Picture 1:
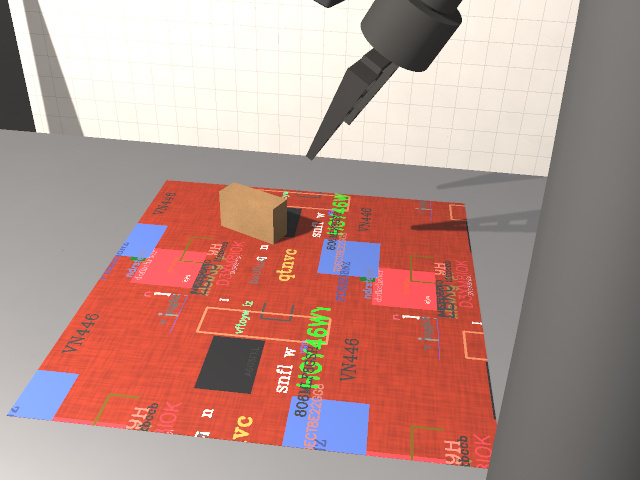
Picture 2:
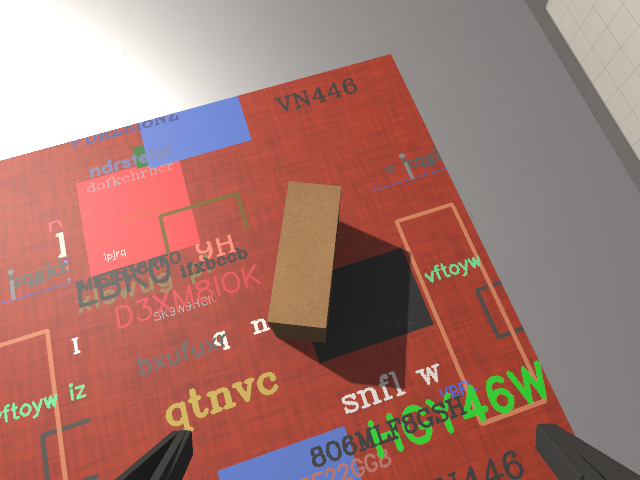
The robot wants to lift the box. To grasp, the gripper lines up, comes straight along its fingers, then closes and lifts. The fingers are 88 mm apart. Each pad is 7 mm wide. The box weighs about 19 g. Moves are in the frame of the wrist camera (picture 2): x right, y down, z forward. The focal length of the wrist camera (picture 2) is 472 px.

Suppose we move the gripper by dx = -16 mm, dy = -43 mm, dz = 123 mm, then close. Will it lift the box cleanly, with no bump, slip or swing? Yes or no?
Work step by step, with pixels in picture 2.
Open fingertips: [225, 257] and [395, 254]
Their height above the table: 15 mm
Way in: clear.
The fingers overlap it by 33 mm from their tips.
Width at the pads: 26 mm
Once gripped, the pads press on it about 5° from head-on.
Weight: about 19 g
Center of mass: [307, 264]
The pads can hold that.
Answer: Yes
